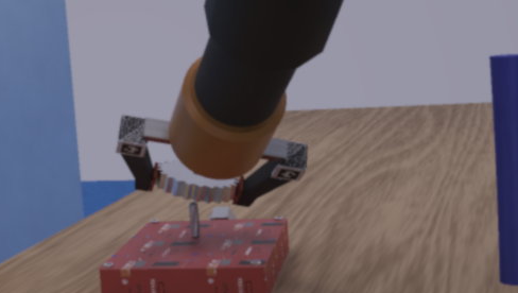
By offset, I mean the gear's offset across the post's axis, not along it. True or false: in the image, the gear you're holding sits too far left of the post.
False
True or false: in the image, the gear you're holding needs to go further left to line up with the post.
True
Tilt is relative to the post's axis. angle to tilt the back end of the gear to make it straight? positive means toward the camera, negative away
-8°
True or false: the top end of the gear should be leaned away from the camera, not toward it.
True
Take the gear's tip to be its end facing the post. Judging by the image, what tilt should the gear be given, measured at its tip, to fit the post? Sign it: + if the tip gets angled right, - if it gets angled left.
14°
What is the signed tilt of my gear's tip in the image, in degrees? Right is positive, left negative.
-14°
